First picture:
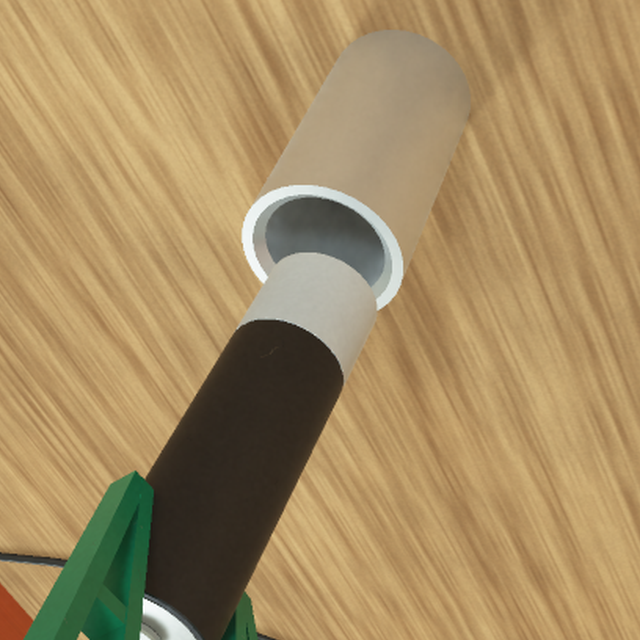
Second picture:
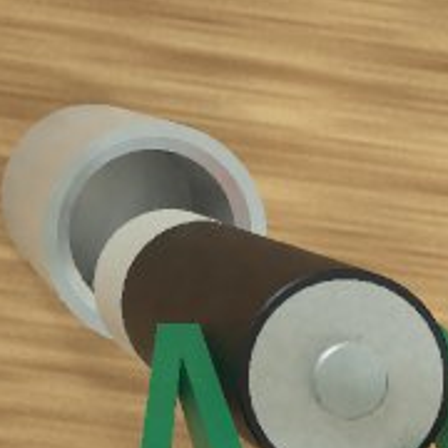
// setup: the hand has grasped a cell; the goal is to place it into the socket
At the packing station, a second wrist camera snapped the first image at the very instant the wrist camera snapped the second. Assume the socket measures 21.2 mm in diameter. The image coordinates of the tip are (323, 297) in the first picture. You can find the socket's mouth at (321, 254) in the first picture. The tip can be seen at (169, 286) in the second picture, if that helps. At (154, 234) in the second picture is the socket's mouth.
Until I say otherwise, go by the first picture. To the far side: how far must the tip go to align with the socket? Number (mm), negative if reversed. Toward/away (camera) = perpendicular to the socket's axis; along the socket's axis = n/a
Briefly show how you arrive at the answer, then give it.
The first picture: tip at (323, 297), socket at (321, 254)
The second picture: tip at (169, 286), socket at (154, 234)
Let g be the gap along the axis, d the offset away from the first picture's camera, and s the offset to the right in the first picture
s ≈ 3.3 mm
In the first picture it looks 5.9 mm out along the axis: 0.69 g + 0.73 d - 0.01 s = 5.9
In the second picture it looks 4.6 mm out along the axis: 0.21 g - 0.91 d - 0.35 s = 4.6
Solving: g = 12.3 mm, d = -3.5 mm
Answer: 3.5
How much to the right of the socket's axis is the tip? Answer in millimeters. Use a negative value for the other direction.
3.3
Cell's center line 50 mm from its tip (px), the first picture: (191, 538)
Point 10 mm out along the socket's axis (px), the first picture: (302, 293)
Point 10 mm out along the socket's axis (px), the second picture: (169, 244)
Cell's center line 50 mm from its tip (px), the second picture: (293, 351)
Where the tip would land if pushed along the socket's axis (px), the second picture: (150, 272)
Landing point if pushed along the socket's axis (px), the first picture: (345, 249)
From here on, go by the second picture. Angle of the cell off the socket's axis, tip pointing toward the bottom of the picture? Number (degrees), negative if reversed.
1
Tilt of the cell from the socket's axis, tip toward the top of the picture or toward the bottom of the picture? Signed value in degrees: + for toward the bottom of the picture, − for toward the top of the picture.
1
